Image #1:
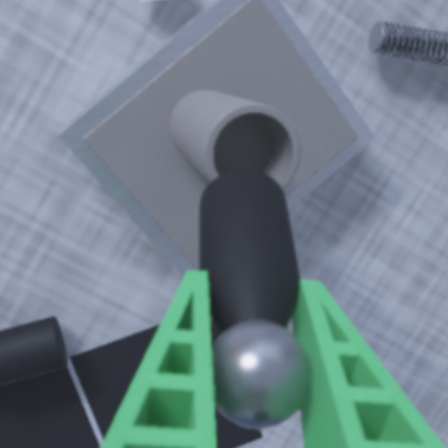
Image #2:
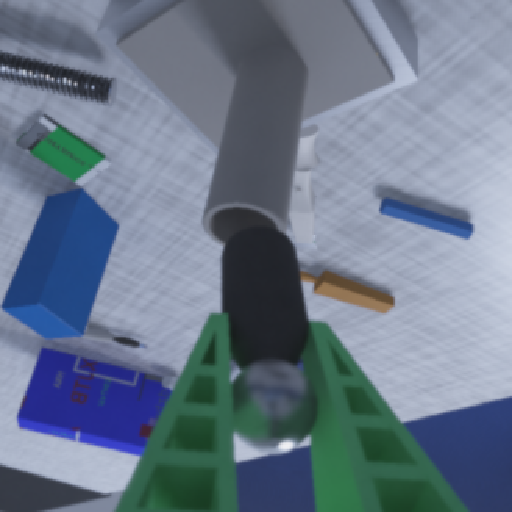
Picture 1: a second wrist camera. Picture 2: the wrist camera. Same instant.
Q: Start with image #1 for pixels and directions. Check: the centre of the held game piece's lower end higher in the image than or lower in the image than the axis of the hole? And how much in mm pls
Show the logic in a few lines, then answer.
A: Leading end at (242, 205), hole at (253, 153)
Gap along the axis ≈ 12.3 mm
Pushed straight in, it lands at (229, 192)
Its miss has a component of 37.6 px down in the image
Scale that way ≈ 4.84 px/mm
Offset = 37.6 / 4.84 = 7.8 mm
Answer: lower, 7.8 mm

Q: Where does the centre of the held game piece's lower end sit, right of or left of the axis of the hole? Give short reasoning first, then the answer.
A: Leading end at (242, 205), hole at (253, 153)
Gap along the axis ≈ 12.3 mm
Pushed straight in, it lands at (229, 192)
Its miss has a component of 24.0 px left
Scale that way ≈ 4.77 px/mm
Offset = 24.0 / 4.77 = 5.0 mm
Answer: left

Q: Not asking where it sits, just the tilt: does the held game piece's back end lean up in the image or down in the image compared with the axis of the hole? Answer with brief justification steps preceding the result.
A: Leading end at (242, 205)
30 mm back along its center line: (252, 316)
If it were straight, that would be at (290, 248)
The difference has a component of 72.0 px down in the image
At about 6.37 px/mm, that's 72.0 / 6.37 = 11.3 mm
Its back end leans asin(11.3 / 30) = 22° that way, so its leading end points up in the image
Answer: down

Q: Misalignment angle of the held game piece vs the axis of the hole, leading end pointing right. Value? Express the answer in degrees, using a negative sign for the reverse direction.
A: +9
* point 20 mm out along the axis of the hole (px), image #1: (281, 169)
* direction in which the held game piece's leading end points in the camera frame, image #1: [-0.02, -0.59, 0.81]
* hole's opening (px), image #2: (243, 229)
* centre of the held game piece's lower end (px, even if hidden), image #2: (258, 257)
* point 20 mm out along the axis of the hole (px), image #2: (229, 302)
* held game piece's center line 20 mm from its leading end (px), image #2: (264, 318)
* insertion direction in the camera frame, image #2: [0.16, -0.84, 0.52]
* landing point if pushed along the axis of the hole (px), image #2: (266, 212)
